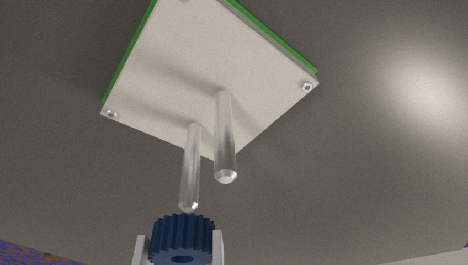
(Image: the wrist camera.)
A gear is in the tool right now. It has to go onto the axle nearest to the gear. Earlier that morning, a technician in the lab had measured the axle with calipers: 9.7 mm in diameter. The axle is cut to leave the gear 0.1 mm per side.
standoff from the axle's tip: 8.3 mm
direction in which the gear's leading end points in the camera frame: [-0.06, -0.72, 0.69]
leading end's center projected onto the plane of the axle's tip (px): (186, 209)
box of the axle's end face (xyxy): [182, 206, 193, 212]
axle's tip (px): (187, 209)

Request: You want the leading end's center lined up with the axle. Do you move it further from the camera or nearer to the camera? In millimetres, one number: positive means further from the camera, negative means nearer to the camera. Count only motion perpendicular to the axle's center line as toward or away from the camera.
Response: +0.1
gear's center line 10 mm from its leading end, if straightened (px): (183, 249)
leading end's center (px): (184, 226)
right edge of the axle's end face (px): (193, 209)
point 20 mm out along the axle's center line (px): (184, 253)
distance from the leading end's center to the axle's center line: 0.8 mm
